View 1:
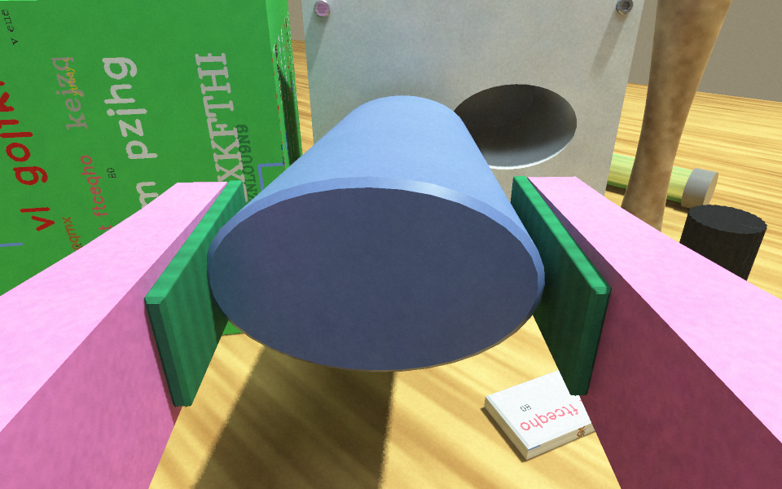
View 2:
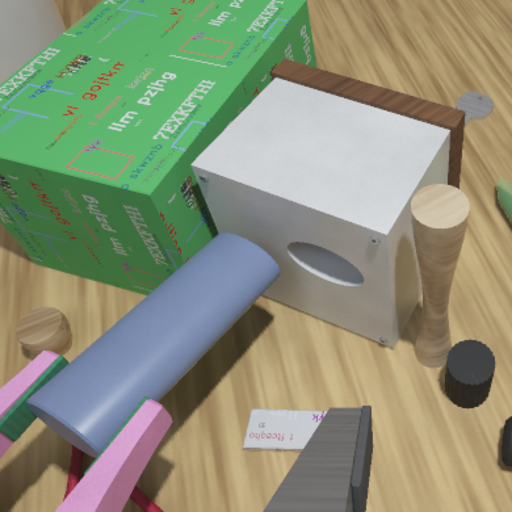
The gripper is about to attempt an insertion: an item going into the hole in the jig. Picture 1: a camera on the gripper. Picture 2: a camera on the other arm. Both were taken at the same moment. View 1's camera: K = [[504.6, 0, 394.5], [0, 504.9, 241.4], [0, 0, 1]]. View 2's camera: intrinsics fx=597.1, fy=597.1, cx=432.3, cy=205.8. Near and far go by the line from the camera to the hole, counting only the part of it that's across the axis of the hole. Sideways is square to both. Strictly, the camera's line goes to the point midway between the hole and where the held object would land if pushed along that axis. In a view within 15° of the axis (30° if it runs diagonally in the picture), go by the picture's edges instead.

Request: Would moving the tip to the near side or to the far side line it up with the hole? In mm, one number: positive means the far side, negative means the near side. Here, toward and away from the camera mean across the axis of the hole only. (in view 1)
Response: 17
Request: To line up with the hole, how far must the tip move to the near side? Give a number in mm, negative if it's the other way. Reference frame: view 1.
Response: -17
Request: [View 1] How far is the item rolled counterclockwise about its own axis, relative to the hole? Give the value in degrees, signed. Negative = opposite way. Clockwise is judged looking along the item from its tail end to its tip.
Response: 0
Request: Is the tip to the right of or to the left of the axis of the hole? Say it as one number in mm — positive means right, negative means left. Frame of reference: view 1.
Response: -29
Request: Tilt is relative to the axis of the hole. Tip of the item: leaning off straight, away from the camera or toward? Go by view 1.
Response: Away
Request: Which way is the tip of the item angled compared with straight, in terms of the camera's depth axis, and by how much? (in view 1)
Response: Away from the camera, 9°
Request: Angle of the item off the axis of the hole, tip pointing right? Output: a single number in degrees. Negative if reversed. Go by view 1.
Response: 0
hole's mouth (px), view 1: (511, 128)
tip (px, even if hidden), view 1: (402, 137)
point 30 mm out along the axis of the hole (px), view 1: (539, 160)
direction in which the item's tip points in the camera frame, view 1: [0.05, -0.36, 0.93]
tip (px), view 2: (249, 254)
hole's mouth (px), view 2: (324, 264)
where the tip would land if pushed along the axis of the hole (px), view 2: (261, 239)
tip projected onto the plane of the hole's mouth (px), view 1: (401, 127)
